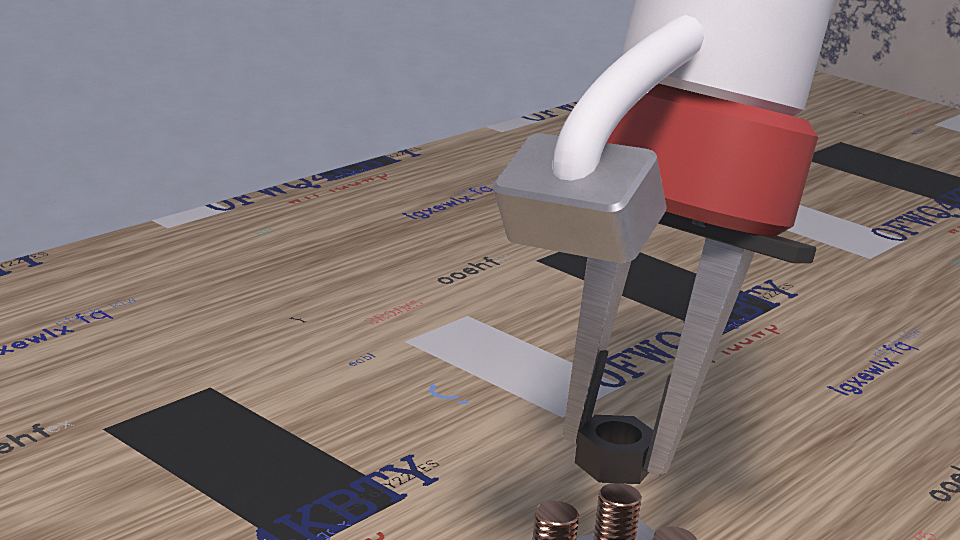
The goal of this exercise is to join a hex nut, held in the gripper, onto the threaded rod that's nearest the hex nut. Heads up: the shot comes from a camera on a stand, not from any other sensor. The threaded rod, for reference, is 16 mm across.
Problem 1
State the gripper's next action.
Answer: Move the hex nut 3.2 mm to the right and 4.3 mm toward the viewer. Then slide it straight on.
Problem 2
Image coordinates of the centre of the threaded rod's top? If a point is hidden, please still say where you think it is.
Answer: (620,493)
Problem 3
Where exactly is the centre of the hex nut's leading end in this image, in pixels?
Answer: (614,465)
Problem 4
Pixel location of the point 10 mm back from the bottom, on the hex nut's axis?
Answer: (617,441)
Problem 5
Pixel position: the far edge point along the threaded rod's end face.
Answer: (621,483)
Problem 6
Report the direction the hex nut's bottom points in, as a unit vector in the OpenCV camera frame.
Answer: [-0.07, 0.92, 0.40]
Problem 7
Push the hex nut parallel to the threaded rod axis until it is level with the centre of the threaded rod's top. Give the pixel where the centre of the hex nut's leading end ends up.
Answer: (612,486)
